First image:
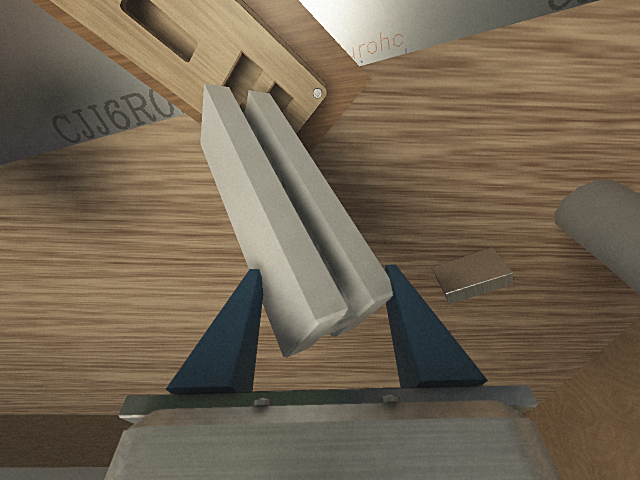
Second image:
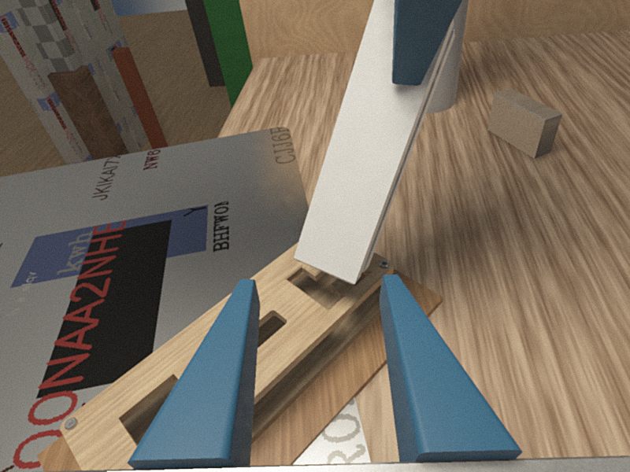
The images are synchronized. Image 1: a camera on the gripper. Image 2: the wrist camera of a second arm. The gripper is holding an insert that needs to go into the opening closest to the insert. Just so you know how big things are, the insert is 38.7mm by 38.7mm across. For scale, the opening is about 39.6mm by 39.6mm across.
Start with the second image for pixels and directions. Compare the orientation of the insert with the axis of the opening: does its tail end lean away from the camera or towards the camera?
away

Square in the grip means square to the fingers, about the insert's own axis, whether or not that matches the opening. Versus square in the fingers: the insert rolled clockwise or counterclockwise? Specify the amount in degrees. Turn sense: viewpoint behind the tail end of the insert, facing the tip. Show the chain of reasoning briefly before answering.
Across its tip, its midline runs from (306, 252) to (359, 275)
Square in the fingers, that would run from (304, 256) to (360, 270)
So it's rolled about 25° clockwise
Answer: 25° clockwise

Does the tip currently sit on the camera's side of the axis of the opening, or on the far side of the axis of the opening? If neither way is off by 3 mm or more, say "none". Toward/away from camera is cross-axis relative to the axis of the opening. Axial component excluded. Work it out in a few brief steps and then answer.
The second image: tip at (332, 263), opening at (327, 275)
The first image: tip at (233, 117), opening at (252, 102)
Let g be the gap along the axis, d the offset away from the second image's camera, and s the offset to the right in the second image
s ≈ 4.1 mm
In the second image it looks 6.5 mm out along the axis: 0.67 g + 0.74 d - 0.01 s = 6.5
In the first image it looks 15.1 mm out along the axis: 0.27 g - 0.81 d + 0.53 s = 15.1
Solving: g = 20.0 mm, d = -9.3 mm
Answer: camera's side

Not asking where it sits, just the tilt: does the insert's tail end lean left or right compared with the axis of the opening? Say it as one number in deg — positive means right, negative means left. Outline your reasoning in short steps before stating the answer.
Tip at (332, 263)
50 mm back along its center line: (358, 187)
If it were straight, that would be at (324, 200)
The difference has a component of 37.1 px right
At about 1.79 px/mm, that's 37.1 / 1.79 = 20.7 mm
Its tail end leans asin(20.7 / 50) = 24° that way, so its tip points left
Answer: +24

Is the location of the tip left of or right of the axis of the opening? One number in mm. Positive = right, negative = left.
+4.1

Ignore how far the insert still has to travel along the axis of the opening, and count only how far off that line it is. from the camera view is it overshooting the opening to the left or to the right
to the right

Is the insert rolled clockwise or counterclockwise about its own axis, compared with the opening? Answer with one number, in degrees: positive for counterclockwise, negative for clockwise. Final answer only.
+22

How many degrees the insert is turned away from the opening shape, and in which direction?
22° counterclockwise
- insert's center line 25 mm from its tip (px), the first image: (246, 142)
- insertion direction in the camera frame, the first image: [-0.01, -0.60, 0.80]
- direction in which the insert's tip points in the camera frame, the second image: [-0.29, 0.91, 0.30]
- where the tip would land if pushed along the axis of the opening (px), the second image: (335, 284)
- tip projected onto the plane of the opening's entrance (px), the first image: (240, 110)

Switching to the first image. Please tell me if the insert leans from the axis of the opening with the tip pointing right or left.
left

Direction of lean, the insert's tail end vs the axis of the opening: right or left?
right
